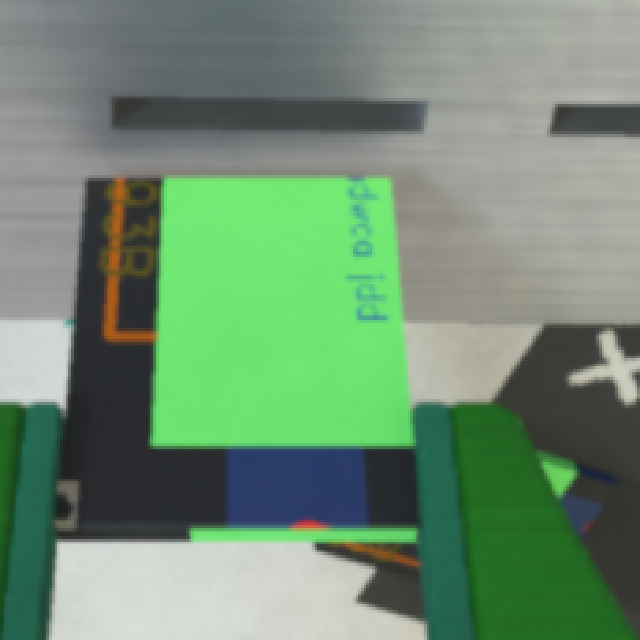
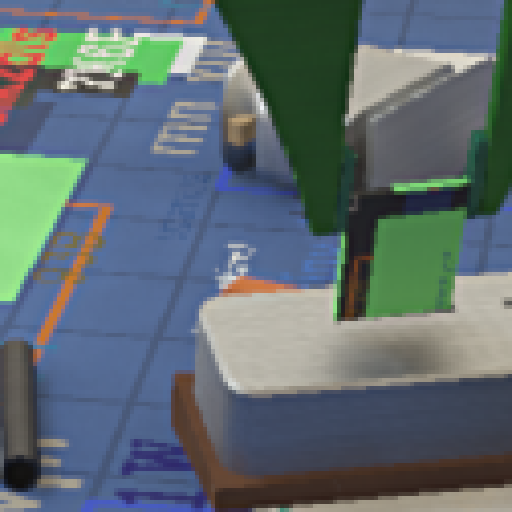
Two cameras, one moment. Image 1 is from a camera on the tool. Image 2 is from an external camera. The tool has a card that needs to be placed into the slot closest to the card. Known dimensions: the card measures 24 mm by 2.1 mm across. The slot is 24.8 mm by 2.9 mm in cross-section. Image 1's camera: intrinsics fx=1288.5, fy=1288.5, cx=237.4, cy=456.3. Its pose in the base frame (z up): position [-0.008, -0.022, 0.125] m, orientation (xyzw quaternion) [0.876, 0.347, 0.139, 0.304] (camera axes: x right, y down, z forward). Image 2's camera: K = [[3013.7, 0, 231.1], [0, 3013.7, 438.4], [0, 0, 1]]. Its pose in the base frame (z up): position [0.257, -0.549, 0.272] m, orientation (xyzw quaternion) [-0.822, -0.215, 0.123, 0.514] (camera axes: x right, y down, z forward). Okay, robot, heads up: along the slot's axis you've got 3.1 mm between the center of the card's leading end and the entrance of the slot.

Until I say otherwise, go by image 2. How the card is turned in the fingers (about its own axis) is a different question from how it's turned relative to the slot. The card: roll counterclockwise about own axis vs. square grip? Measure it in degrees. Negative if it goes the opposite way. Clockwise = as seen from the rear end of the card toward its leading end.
0
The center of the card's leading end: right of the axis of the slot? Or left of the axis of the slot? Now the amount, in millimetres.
left, 0.8 mm
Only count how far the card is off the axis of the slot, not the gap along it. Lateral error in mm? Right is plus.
-0.8 mm
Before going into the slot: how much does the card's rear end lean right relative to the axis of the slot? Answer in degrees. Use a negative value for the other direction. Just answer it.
1
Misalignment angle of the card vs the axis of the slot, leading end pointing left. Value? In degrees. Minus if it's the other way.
1
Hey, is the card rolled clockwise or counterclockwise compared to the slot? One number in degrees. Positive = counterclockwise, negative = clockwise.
2
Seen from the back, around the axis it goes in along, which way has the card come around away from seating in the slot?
Counterclockwise
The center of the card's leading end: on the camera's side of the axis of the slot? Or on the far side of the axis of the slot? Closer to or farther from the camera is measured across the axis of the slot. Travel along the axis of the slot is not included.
camera's side
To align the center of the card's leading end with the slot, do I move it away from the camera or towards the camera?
away
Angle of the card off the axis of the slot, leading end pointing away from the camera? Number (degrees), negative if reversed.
8
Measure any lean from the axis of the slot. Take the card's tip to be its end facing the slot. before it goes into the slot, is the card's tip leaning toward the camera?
no
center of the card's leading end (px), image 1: [237, 184]
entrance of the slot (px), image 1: [269, 115]
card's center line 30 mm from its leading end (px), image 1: [237, 508]
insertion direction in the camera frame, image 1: [-0.03, -0.75, 0.66]
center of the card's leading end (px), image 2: [391, 312]
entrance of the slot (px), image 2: [395, 312]
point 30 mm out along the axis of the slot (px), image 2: [409, 183]
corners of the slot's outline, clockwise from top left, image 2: [333, 313], [453, 303], [457, 311], [337, 321]
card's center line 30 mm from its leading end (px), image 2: [408, 195]
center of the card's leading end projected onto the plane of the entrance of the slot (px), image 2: [390, 325]
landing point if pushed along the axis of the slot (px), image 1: [236, 161]
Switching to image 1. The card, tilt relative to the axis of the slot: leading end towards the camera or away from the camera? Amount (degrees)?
towards, 8°
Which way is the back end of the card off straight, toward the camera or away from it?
Away from the camera, by 8°.
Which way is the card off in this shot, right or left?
It's off to the left.
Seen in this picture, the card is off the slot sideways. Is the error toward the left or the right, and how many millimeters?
Toward the left, 2.8 mm
